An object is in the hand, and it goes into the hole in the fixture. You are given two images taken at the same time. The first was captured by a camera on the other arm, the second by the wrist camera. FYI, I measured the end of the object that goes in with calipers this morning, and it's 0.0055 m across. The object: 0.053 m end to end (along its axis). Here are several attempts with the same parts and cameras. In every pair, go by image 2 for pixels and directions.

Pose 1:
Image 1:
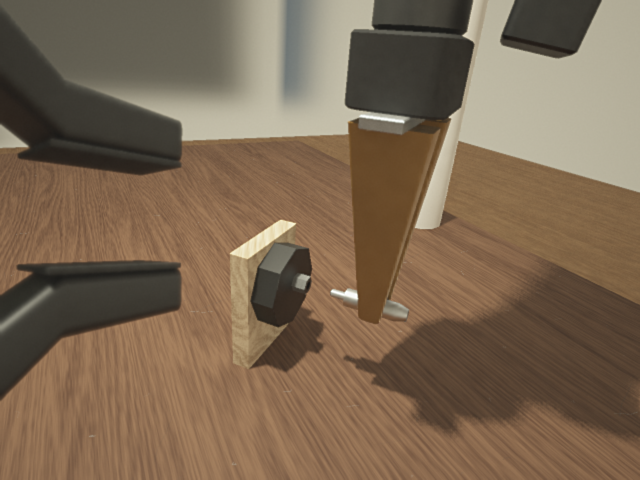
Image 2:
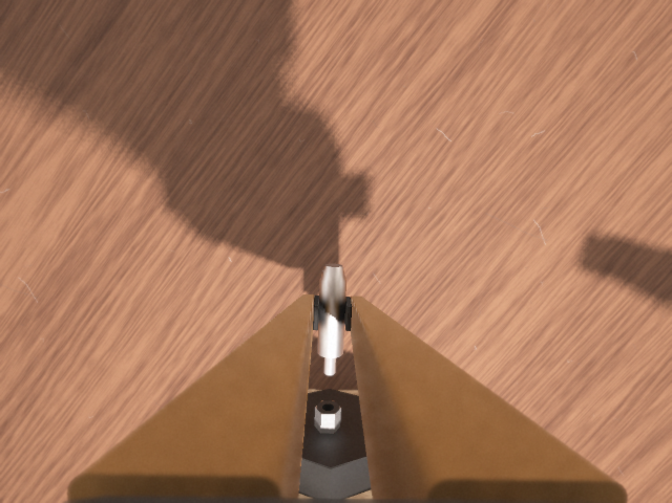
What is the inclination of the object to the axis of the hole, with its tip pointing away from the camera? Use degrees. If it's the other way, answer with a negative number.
0

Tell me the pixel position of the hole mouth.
[328, 407]

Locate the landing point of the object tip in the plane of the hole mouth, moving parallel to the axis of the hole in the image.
[328, 407]

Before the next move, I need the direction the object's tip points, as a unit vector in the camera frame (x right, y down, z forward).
[-0.04, 0.99, 0.15]

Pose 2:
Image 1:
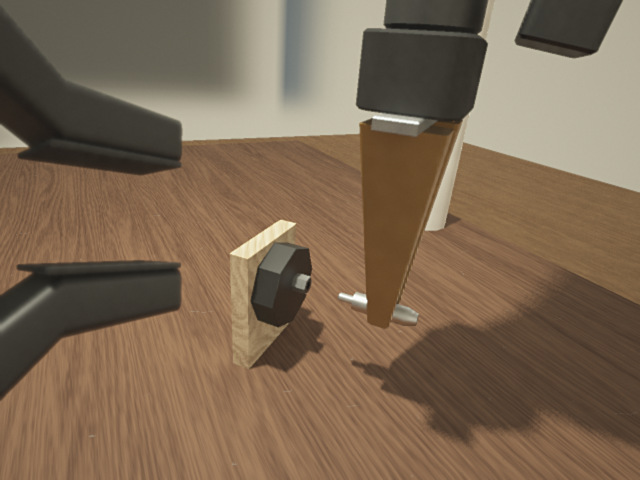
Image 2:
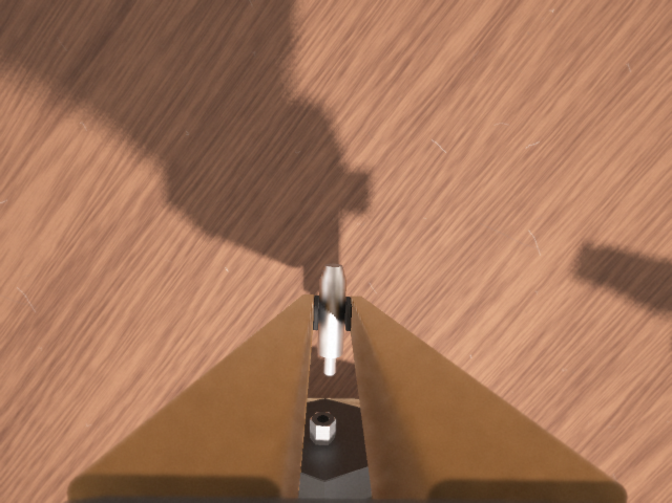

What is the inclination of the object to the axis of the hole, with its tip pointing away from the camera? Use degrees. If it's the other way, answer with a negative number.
0

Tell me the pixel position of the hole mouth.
[323, 418]

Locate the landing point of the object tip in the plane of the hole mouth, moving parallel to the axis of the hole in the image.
[327, 419]

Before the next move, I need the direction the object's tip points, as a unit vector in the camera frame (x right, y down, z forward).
[-0.04, 0.99, 0.15]
